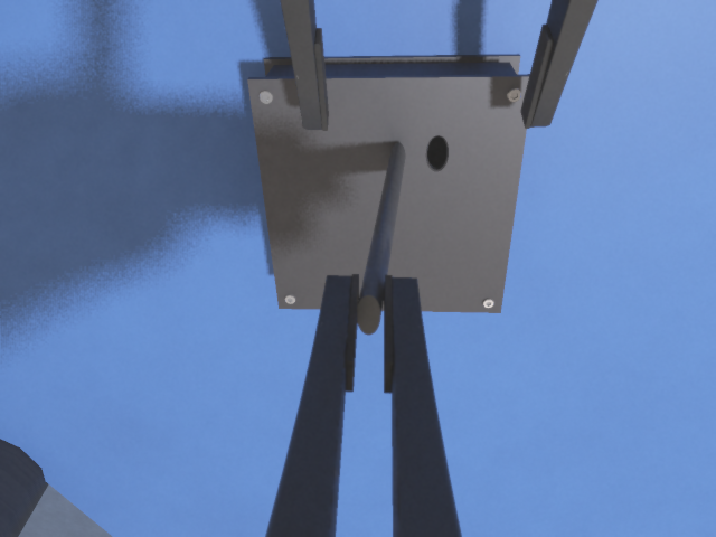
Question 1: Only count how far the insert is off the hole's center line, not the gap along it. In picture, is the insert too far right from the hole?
No
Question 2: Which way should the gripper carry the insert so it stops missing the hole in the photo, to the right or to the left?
It should carry it to the right.
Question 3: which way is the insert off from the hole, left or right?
left
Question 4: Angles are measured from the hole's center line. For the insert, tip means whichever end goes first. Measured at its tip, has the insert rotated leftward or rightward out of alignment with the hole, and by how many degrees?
Rightward, 3°
